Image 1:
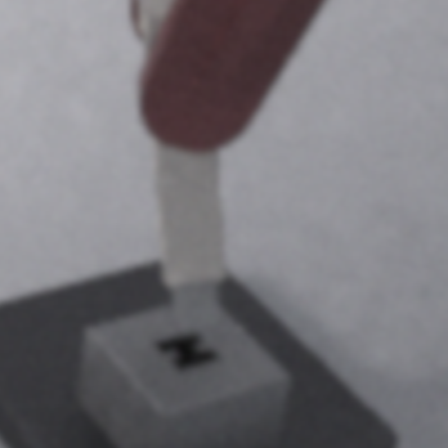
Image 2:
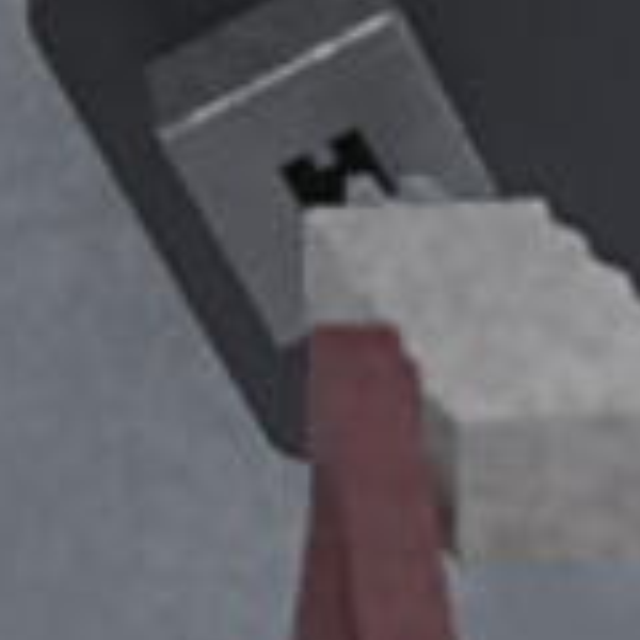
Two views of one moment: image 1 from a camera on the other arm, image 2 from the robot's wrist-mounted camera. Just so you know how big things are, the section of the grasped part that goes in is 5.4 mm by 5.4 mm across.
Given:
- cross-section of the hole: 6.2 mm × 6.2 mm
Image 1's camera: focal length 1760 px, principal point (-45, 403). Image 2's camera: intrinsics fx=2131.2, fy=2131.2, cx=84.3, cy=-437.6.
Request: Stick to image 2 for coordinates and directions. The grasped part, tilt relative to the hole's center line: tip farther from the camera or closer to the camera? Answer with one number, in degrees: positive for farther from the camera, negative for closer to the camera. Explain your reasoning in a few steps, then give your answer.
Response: Tip at (385, 214)
30 mm back along its center line: (512, 369)
If it were straight, that would be at (482, 472)
The difference has a component of 81.1 px closer to the camera
At about 16.4 px/mm, that's 81.1 / 16.4 = 4.9 mm
Its tail end leans asin(4.9 / 30) = 9° that way, so its tip points farther from the camera
Final answer: 9
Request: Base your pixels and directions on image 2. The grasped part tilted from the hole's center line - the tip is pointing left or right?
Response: left
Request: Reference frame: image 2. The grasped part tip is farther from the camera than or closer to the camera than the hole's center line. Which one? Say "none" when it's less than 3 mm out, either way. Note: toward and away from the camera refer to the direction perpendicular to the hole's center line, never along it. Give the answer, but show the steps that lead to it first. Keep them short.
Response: Image 2: tip at (385, 214), hole at (338, 184)
Image 1: tip at (196, 320), hole at (187, 350)
Let g be the gap along the axis, d the offset away from image 2's camera, and s the offset to the right in image 2
s ≈ 2.4 mm
In image 2 it looks 2.9 mm out along the axis: 0.46 g + 0.89 d - 0.01 s = 2.9
In image 1 it looks 4.0 mm out along the axis: 0.8 g + 0.3 d + 0.53 s = 4.0
Solving: g = 2.7 mm, d = 1.9 mm
Final answer: none
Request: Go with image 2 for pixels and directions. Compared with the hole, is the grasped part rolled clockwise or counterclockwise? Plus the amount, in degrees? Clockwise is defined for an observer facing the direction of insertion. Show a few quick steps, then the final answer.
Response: Across its tip, its midline runs from (347, 216) to (424, 212)
Matched to the hole, that would run from (352, 234) to (419, 194)
So it's rolled about 28° clockwise
Final answer: clockwise, 28°
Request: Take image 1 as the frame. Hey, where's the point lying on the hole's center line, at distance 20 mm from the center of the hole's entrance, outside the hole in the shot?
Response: (210, 219)
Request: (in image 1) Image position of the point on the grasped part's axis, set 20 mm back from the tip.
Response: (186, 184)
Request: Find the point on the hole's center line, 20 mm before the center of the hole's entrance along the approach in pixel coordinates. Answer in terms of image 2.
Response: (389, 335)
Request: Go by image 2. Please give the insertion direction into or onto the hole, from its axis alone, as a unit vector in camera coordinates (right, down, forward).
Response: [-0.04, -0.17, 0.98]
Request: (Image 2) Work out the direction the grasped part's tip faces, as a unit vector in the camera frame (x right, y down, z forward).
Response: [-0.09, 0.02, 1.00]
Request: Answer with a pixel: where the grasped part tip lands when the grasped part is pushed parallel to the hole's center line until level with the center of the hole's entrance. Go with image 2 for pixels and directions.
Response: (379, 196)
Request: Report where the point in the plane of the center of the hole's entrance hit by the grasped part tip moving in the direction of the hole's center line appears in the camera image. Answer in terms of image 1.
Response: (193, 337)
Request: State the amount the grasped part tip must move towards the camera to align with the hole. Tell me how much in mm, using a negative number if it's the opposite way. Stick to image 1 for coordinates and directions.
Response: 3.0
